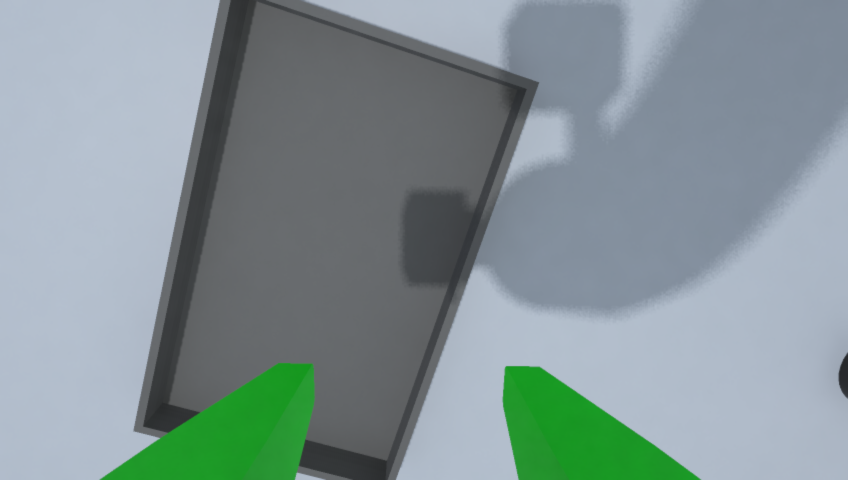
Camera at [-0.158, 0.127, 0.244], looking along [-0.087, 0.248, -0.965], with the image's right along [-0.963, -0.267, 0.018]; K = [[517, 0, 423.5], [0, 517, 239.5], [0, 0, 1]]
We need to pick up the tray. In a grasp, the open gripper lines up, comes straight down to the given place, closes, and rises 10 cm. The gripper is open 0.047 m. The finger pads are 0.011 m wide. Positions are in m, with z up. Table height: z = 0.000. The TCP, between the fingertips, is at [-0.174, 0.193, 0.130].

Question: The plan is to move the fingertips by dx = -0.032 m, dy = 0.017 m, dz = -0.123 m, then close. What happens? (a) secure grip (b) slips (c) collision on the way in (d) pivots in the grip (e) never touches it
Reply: a

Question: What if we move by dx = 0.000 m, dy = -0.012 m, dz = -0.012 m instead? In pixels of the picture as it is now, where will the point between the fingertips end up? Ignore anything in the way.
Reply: [421, 320]

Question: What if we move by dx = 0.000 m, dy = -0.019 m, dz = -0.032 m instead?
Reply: [427, 270]

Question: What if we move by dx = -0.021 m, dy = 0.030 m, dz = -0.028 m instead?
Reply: [448, 431]

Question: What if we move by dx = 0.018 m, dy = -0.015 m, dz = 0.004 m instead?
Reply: [348, 319]
